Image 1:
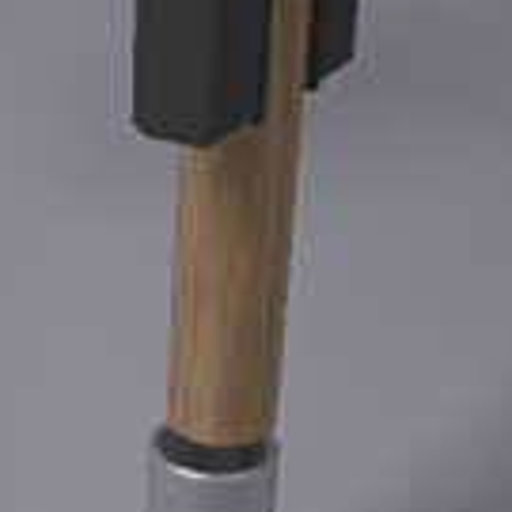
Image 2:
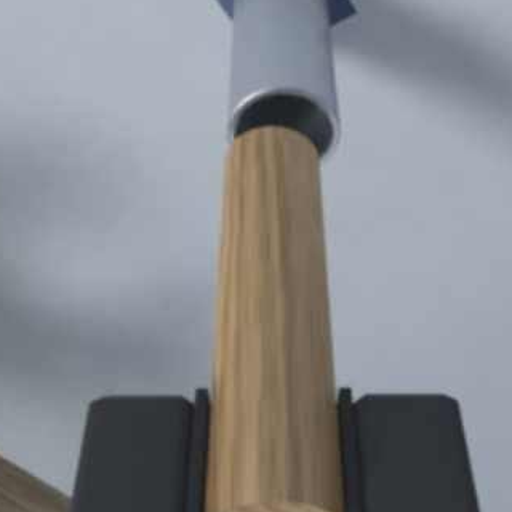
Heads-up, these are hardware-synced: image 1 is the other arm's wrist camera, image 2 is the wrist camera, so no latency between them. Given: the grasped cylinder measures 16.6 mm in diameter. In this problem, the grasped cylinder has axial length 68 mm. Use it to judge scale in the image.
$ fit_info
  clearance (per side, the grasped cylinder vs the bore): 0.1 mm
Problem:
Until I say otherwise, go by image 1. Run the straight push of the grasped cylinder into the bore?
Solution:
Not yet. Shift the grasped cylinder 0.8 mm to the left and 2.7 mm further from the camera. Then push it straight in.
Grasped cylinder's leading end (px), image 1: (221, 417)
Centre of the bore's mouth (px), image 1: (214, 442)
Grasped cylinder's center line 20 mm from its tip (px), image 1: (229, 296)
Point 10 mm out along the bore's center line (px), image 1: (217, 385)
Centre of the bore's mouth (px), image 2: (283, 134)
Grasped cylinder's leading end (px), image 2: (271, 164)
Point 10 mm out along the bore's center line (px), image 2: (284, 171)
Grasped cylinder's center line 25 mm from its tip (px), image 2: (272, 269)
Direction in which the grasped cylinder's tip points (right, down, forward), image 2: [0.00, -0.67, 0.74]
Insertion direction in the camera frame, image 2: [0.00, -0.67, 0.74]
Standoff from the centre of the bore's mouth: 6.0 mm
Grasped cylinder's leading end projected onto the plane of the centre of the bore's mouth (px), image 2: (271, 143)
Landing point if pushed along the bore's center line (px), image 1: (219, 452)
